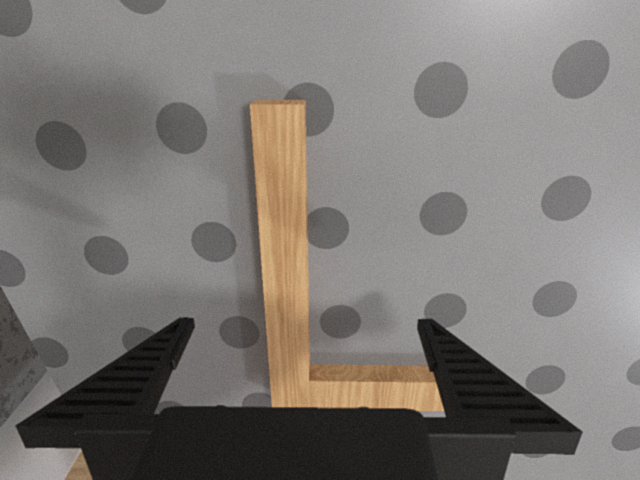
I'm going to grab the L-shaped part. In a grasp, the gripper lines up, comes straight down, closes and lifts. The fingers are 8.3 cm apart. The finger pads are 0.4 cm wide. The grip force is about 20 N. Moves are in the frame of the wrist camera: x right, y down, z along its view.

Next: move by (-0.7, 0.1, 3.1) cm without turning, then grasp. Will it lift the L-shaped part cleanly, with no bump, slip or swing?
Yes.

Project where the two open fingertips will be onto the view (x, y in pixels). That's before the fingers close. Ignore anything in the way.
(198, 311) and (384, 312)
